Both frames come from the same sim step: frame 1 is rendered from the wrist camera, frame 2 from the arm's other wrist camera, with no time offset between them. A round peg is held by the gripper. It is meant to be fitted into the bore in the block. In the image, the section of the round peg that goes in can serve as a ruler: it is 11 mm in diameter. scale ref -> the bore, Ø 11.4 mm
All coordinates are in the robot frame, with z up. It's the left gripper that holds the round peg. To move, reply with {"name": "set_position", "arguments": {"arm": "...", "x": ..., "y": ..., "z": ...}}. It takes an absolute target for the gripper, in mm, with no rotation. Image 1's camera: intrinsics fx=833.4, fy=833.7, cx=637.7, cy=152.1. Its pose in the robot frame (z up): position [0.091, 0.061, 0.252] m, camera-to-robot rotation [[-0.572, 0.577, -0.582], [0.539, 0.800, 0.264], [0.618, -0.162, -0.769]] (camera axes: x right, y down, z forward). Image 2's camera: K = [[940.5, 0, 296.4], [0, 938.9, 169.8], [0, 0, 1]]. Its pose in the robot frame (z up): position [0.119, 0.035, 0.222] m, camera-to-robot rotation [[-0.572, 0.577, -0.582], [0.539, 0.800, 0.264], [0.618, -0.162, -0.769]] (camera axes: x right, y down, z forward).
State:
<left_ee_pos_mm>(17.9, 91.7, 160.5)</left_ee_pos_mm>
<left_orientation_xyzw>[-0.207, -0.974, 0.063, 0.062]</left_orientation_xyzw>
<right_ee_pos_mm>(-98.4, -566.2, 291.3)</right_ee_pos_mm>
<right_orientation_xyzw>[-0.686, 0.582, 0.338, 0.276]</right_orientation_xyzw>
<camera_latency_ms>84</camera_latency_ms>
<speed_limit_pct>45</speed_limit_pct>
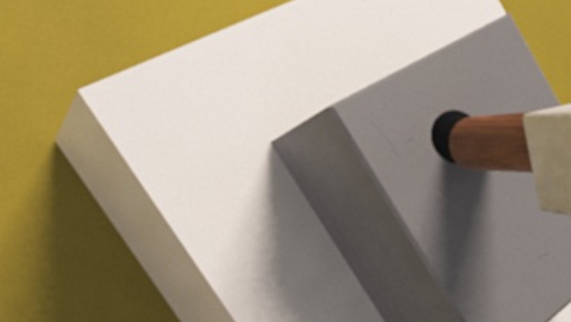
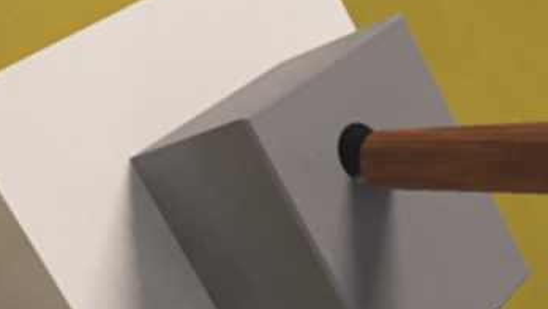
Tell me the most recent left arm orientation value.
[-0.207, -0.974, 0.063, 0.062]

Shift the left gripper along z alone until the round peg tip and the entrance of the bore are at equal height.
{"name": "set_position", "arguments": {"arm": "left", "x": 17.9, "y": 91.7, "z": 158.4}}
